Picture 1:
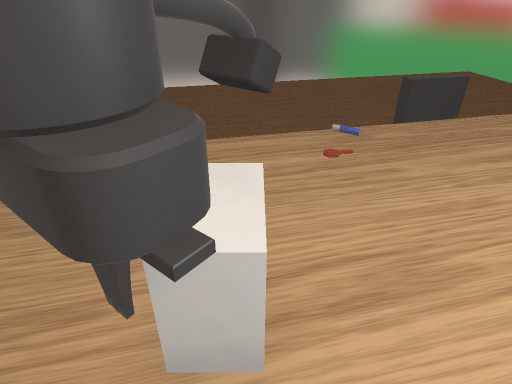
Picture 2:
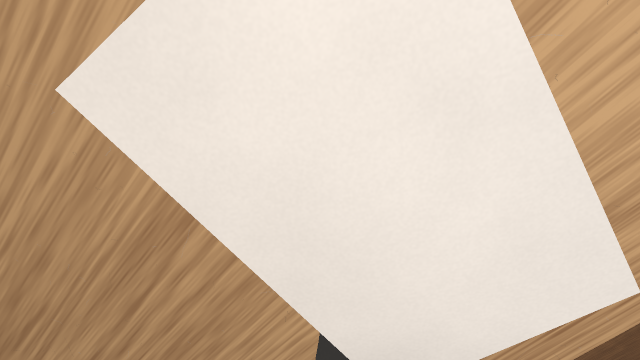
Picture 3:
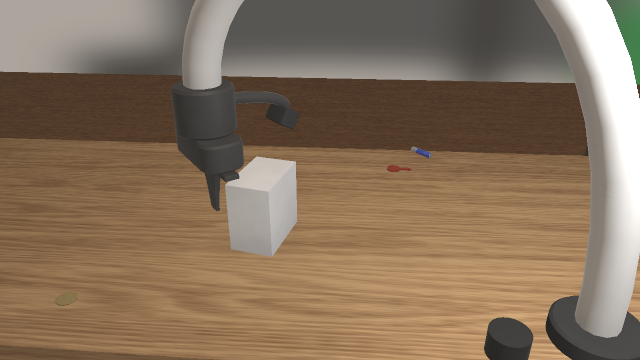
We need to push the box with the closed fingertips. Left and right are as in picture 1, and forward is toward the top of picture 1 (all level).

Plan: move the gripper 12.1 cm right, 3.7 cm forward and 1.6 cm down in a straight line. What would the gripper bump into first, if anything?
The box
